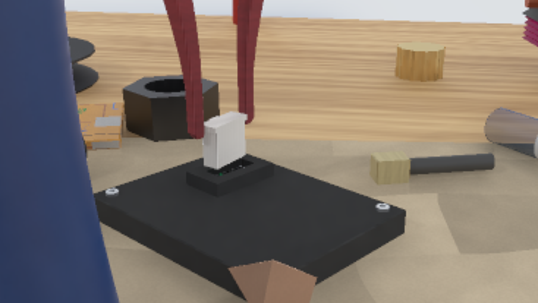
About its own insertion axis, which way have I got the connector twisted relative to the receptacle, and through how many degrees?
Counterclockwise, through 12 degrees.
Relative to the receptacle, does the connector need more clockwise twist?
Yes.
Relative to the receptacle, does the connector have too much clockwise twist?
No.
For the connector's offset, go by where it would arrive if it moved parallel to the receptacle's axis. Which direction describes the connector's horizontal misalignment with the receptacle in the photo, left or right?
Left
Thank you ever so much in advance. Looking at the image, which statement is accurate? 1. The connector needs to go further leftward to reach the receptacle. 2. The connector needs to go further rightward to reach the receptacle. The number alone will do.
2
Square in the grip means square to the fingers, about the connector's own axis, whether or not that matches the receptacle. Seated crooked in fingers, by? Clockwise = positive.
-12°
